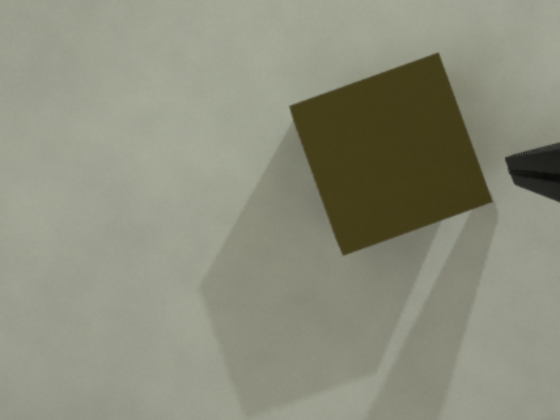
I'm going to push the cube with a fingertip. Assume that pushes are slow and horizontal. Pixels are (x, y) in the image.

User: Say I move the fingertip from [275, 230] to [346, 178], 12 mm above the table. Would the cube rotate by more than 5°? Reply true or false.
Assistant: false
